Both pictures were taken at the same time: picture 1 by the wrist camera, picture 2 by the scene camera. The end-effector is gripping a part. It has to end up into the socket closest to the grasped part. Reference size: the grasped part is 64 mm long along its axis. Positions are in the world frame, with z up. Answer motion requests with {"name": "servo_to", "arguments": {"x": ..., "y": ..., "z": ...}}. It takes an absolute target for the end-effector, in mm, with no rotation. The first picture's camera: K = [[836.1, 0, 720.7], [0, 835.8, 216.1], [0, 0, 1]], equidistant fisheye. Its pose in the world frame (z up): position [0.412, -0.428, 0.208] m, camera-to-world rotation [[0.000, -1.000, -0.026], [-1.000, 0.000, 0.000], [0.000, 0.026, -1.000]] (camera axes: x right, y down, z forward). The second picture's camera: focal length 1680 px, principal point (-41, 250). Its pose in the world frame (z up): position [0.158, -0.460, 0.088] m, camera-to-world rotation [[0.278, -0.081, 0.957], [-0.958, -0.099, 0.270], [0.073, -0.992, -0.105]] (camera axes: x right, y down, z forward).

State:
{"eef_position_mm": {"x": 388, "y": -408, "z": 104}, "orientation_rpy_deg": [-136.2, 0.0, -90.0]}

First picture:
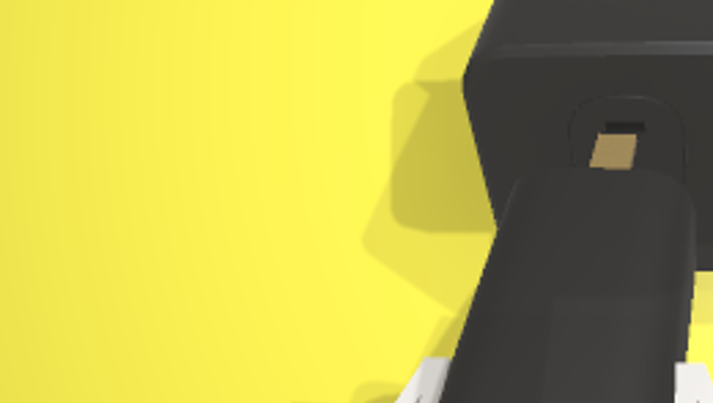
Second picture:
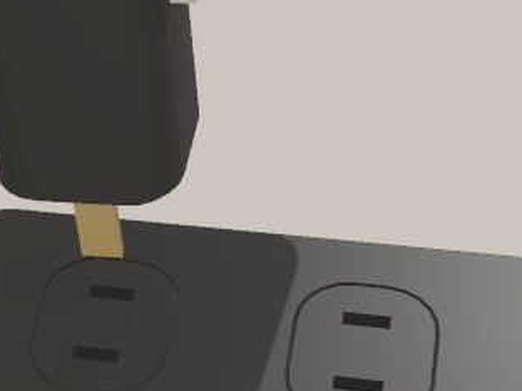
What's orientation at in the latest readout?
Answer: [-136.2, 0.0, -90.0]

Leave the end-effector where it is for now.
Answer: {"name": "servo_to", "arguments": {"x": 388, "y": -408, "z": 104}}
